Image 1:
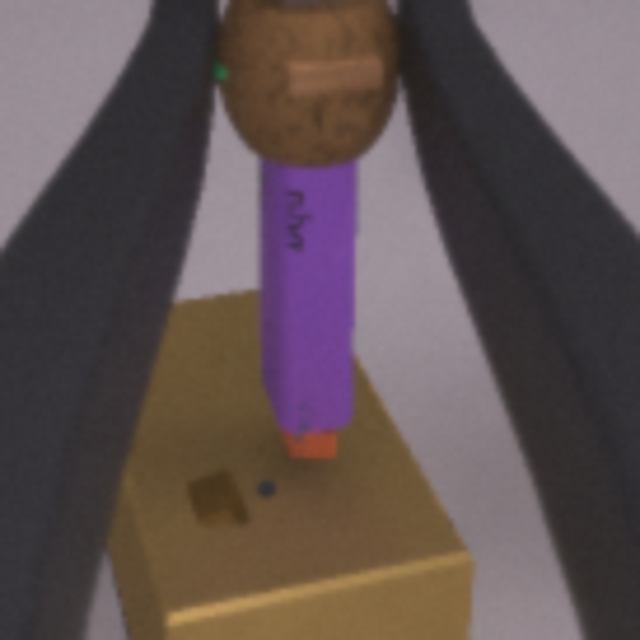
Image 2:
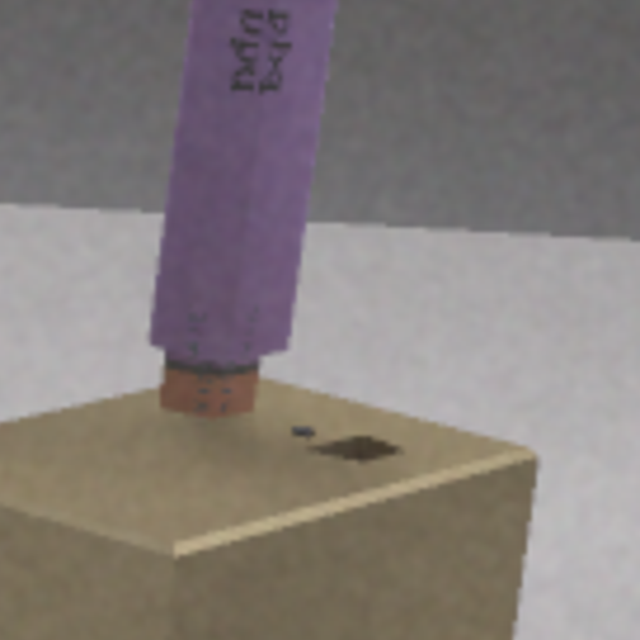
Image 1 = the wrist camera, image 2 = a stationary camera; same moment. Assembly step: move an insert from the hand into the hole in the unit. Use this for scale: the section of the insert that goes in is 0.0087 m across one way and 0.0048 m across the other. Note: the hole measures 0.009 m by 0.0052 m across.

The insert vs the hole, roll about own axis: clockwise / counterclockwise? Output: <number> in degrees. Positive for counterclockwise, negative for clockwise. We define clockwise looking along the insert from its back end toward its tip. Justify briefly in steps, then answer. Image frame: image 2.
Across its tip, its midline runs from [186, 402] to [233, 415]
Matched to the hole, that would run from [185, 402] to [234, 415]
So it's rolled about 2° clockwise
So: -2
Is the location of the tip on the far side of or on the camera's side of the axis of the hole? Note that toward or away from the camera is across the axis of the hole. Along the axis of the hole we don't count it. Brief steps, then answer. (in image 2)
Image 2: tip at [210, 408], hole at [358, 449]
Image 1: tip at [304, 436], hole at [216, 500]
Let g be the gap along the axis, d the offset away from image 2's camera, and s the offset to the right in image 2
s ≈ -12.3 mm
In image 2 it looks 1.7 mm out along the axis: 0.97 g + 0.24 d = 1.7
In image 1 it looks 9.6 mm across the axis (right is positive): 0.7 d - 0.72 s = 9.6
Solving: g = 1.5 mm, d = 1.1 mm
So: Far side
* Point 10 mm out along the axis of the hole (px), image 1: [214, 419]
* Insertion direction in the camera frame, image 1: [0.01, 0.93, 0.38]
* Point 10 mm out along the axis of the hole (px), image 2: [374, 329]
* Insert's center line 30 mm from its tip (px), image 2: [258, 45]
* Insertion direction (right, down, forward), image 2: [-0.08, 0.96, 0.26]
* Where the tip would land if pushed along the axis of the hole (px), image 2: [207, 427]
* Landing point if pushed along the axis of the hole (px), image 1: [304, 448]
